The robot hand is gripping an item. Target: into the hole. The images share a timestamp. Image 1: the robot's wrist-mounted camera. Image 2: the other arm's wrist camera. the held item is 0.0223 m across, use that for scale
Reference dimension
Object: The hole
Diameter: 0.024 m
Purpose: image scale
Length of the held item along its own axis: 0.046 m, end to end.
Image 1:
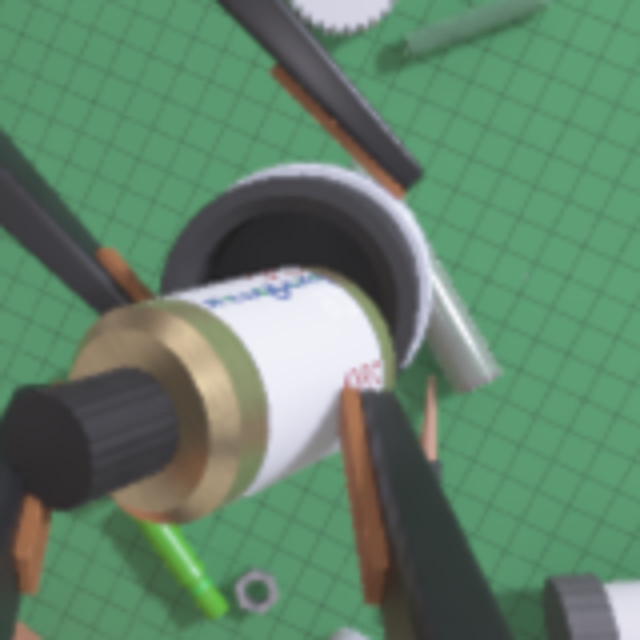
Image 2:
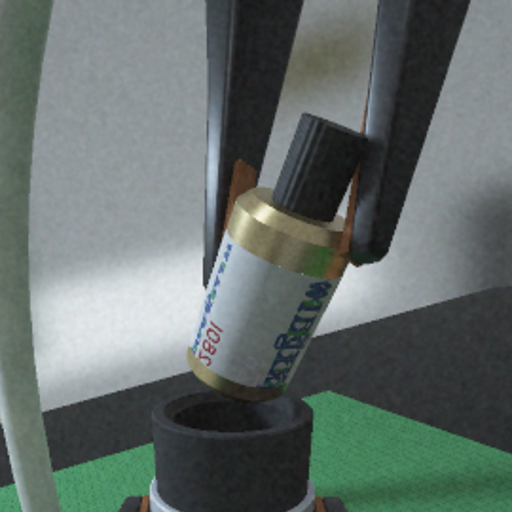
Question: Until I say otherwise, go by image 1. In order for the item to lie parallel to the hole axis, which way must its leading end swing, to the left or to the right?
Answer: left
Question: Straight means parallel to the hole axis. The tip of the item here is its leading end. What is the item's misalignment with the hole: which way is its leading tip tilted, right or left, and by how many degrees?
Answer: Right, 24.9 degrees
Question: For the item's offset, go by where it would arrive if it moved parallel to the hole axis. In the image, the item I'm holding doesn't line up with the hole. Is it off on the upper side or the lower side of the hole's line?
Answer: lower
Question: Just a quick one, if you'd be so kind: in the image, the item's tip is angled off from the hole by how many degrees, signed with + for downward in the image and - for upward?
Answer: -3.1°
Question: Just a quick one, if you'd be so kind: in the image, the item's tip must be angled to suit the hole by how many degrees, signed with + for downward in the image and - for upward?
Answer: +3.1°
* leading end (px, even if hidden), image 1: [317, 356]
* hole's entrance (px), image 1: [283, 307]
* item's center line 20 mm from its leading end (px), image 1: [220, 391]
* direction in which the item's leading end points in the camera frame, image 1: [0.67, -0.18, 0.72]
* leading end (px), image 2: [233, 376]
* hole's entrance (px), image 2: [231, 408]
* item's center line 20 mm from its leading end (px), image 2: [269, 287]
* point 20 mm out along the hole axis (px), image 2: [232, 306]
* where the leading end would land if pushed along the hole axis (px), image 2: [233, 398]
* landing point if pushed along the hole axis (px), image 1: [321, 350]
